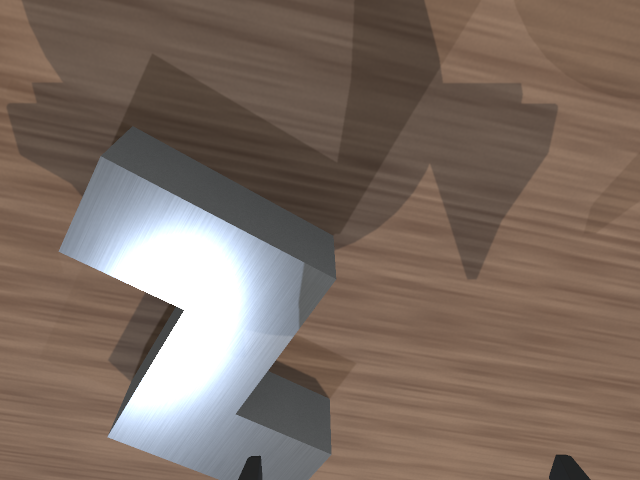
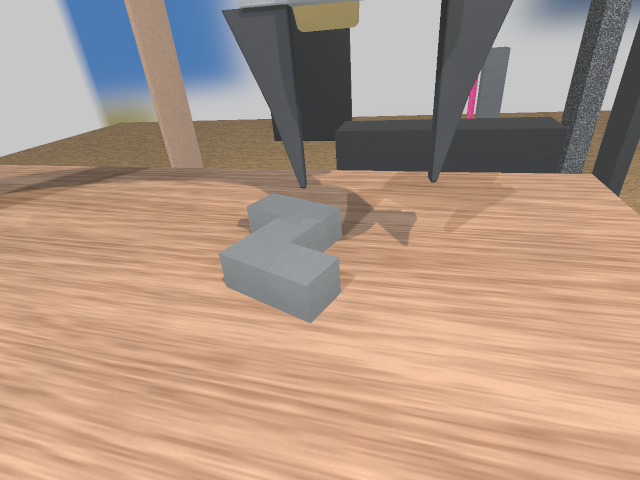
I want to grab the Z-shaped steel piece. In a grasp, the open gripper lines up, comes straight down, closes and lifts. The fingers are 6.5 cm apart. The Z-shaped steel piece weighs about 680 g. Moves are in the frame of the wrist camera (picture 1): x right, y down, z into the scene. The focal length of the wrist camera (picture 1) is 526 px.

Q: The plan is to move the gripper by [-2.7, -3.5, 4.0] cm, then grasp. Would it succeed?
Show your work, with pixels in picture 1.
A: Open fingertips: [185, 293] and [402, 292]
Their height above the table: -0.2 cm
Way in: a finger hits the Z-shaped steel piece at [159, 356].
Answer: No.

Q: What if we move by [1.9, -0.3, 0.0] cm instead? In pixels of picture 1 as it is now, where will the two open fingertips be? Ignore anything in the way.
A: [348, 454] and [638, 452]

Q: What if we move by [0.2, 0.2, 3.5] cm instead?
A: [281, 420] and [505, 419]

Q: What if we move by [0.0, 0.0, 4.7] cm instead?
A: [278, 402] and [485, 401]
